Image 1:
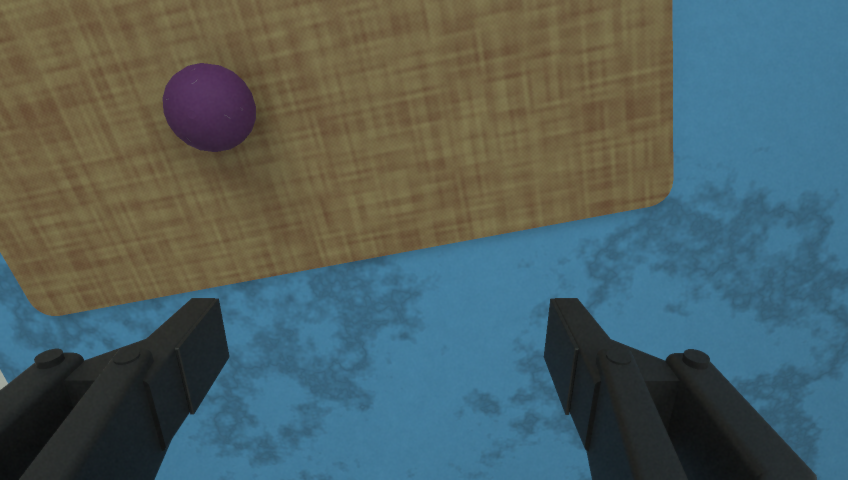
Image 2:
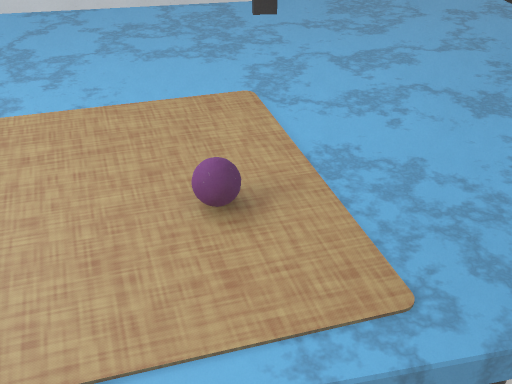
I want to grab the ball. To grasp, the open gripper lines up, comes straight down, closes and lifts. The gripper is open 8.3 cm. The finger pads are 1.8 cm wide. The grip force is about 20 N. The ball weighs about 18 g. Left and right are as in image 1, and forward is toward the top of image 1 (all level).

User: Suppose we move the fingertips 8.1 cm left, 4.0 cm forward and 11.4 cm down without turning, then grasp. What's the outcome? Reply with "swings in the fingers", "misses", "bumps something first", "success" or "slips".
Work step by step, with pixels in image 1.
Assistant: Open fingertips: [127, 110] and [313, 110]
Their height above the table: 2.2 cm
Way in: clear.
The fingers overlap it by 1.6 cm from their tips.
Width at the pads: 3.7 cm
Once gripped, the pads press on it about 10° from head-on.
Weight: about 18 g
Center of mass: [210, 108], 0.1 cm horizontally from the middle of where it's gripped
The pads can hold that.
Answer: success

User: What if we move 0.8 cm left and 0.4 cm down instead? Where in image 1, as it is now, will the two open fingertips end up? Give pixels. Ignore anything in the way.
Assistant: [201, 320] and [515, 320]

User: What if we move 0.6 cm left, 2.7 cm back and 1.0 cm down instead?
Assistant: [230, 387] and [508, 387]

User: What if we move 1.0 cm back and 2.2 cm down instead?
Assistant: [256, 316] and [526, 316]

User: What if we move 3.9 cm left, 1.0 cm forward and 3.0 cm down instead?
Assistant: [128, 245] and [398, 245]
